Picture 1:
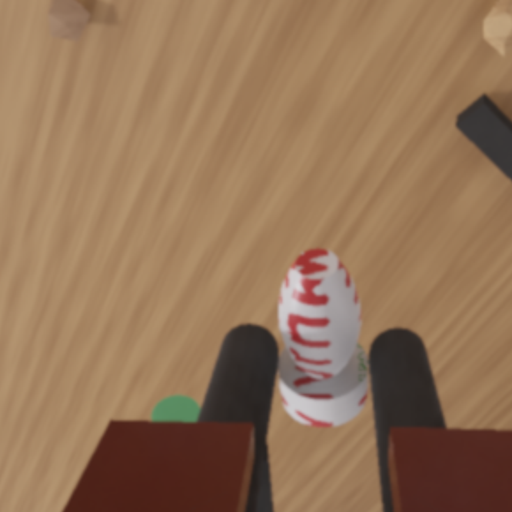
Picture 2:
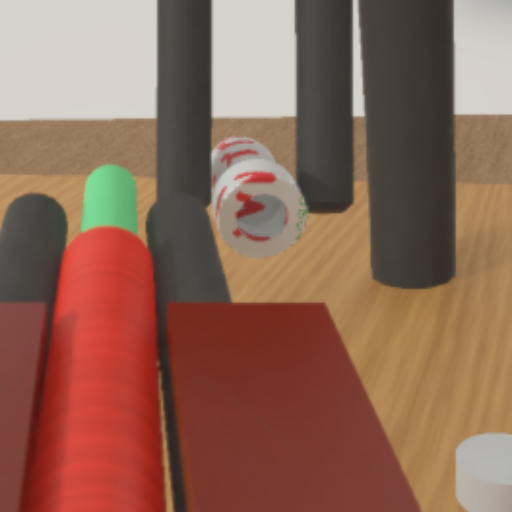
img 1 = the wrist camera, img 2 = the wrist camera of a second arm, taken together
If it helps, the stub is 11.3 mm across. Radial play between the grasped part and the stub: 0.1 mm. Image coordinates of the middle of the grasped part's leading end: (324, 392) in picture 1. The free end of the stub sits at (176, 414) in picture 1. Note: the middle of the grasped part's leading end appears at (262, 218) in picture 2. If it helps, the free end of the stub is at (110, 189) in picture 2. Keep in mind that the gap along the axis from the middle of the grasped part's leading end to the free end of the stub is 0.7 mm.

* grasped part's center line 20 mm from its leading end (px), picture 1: (321, 336)
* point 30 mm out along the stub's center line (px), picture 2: (112, 147)
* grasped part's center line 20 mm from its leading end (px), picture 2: (247, 184)
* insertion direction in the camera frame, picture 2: [-0.02, 0.38, -0.92]
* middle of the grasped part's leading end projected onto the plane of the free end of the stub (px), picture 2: (263, 219)
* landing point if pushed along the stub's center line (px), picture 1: (324, 394)
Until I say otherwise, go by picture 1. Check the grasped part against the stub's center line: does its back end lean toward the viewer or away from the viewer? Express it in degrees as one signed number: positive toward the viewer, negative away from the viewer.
+1.1
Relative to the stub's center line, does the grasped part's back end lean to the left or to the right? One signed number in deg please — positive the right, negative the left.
-3.3
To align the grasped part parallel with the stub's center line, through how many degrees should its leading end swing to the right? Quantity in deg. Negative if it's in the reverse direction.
-3.3
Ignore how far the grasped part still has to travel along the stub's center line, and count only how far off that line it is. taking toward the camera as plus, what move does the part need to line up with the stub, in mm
+2.3 mm
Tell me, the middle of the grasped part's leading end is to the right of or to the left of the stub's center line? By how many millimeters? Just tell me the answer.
34.4 mm right
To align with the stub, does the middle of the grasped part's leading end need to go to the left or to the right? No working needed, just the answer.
left
